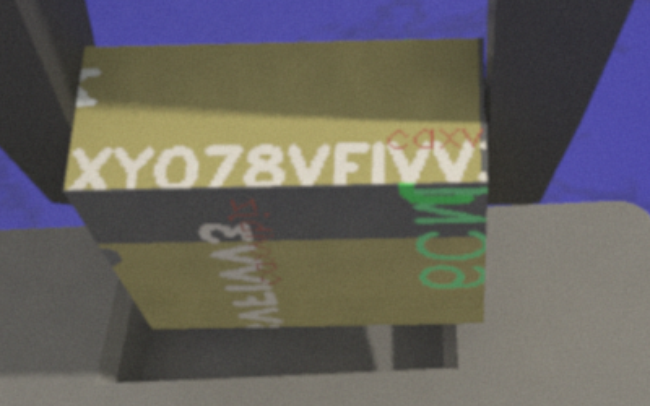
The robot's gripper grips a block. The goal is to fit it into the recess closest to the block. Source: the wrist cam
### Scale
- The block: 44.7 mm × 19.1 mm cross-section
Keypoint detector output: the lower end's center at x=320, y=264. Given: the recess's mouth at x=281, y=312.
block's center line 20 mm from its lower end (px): x=297, y=178
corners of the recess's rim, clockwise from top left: x=133, y=269, x=439, y=255, x=443, y=358, x=111, y=374
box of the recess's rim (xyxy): [111, 255, 443, 374]
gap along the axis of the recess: 8.4 mm
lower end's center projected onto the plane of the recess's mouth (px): x=327, y=307
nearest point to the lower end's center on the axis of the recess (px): x=271, y=269
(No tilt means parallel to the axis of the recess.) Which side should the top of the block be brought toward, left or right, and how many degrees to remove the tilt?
Right, 3°
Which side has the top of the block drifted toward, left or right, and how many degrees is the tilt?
Left, 3°
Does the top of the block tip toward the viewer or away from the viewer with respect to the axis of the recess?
toward
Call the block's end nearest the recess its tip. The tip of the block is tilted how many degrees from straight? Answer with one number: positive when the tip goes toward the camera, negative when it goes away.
-15°
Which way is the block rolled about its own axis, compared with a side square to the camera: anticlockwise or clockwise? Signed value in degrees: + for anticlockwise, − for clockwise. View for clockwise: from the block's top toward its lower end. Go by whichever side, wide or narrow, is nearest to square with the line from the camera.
-15
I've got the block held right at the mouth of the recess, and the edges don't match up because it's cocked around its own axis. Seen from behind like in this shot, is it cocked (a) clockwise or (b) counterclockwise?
a
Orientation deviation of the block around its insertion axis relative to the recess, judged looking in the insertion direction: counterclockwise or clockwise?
clockwise
